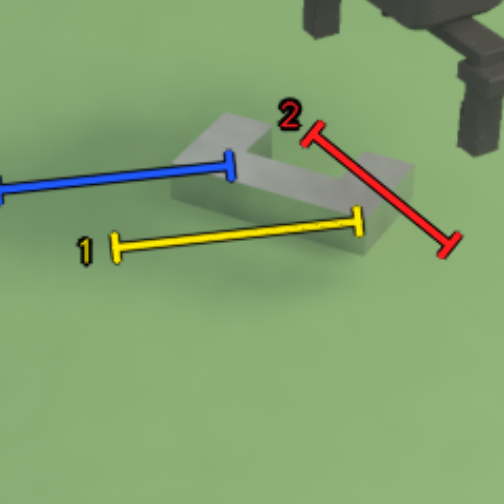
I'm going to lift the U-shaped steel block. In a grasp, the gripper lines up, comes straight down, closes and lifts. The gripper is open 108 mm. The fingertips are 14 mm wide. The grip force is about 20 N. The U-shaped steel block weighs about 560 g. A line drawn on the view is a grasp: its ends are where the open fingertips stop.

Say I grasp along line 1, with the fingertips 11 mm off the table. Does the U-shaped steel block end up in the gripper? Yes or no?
No
